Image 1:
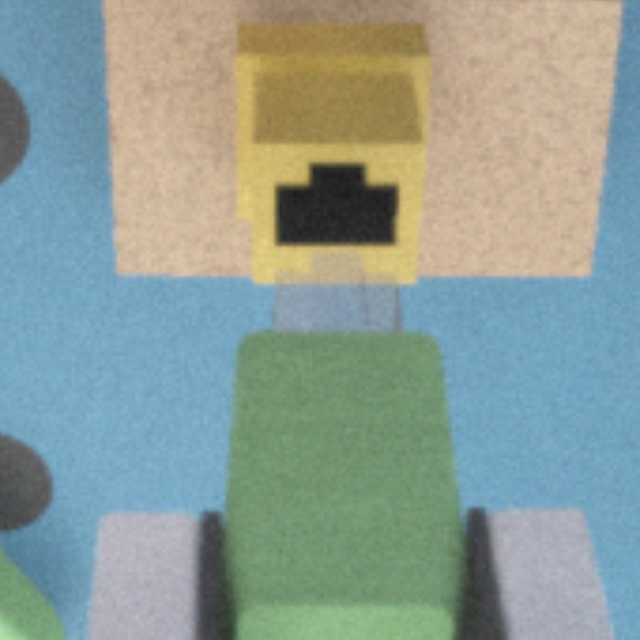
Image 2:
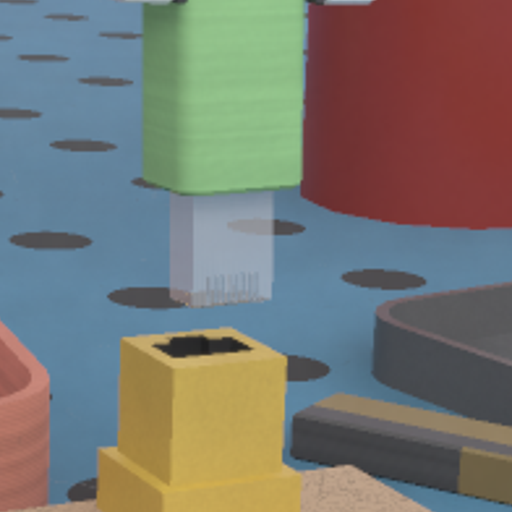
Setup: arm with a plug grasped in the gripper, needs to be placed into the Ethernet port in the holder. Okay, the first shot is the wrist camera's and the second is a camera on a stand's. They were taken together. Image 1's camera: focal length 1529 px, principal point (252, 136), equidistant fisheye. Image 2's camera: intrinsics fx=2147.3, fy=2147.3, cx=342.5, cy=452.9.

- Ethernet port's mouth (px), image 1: (336, 215)
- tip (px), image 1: (335, 300)
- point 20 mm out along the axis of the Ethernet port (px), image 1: (343, 331)
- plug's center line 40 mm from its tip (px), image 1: (341, 583)
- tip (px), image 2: (220, 299)
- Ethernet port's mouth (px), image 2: (203, 347)
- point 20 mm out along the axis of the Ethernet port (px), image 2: (208, 199)
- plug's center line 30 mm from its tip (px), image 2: (222, 66)
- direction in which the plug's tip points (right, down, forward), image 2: [-0.02, 0.96, 0.29]
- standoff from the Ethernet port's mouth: 8 mm
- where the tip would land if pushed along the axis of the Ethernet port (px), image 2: (218, 356)
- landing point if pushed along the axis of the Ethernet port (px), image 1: (332, 257)

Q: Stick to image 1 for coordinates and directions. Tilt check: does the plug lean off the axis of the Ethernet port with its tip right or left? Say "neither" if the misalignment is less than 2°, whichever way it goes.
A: neither

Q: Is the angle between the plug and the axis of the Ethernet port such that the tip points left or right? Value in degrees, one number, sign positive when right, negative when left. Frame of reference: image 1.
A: +1

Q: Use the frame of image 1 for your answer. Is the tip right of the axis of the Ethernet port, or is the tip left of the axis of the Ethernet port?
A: left

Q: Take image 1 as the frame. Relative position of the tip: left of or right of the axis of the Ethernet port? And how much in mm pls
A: left, 1 mm

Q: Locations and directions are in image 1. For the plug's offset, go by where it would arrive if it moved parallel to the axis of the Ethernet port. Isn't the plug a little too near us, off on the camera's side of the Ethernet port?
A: No

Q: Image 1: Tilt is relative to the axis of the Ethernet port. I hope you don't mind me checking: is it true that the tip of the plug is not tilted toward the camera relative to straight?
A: Yes
